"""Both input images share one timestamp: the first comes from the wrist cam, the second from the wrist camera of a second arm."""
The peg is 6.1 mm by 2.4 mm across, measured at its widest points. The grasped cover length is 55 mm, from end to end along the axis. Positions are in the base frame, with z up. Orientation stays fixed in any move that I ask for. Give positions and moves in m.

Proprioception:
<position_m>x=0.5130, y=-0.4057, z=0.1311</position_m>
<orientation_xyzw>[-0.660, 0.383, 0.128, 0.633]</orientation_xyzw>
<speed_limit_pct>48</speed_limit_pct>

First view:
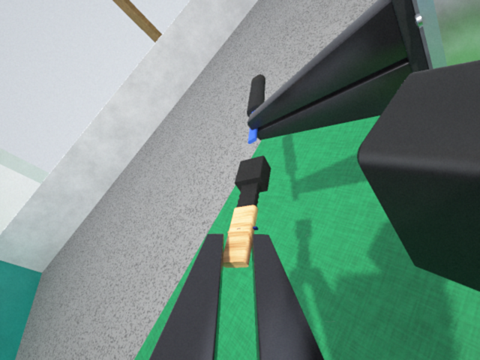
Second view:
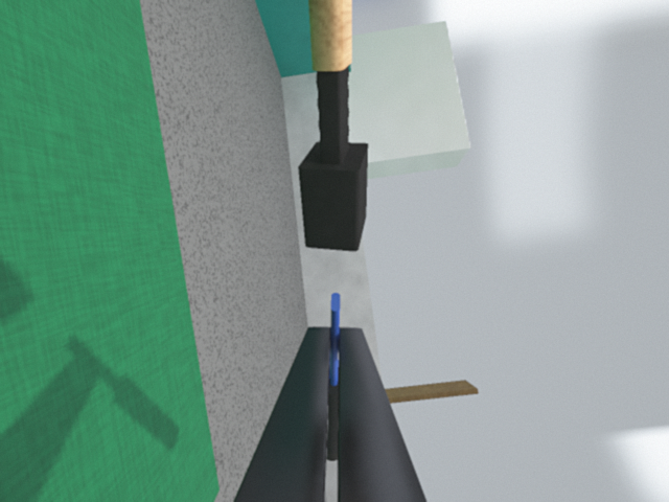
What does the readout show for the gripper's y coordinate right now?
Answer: -0.4057

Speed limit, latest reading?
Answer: 48%

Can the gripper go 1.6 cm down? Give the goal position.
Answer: x=0.5130, y=-0.4057, z=0.1151
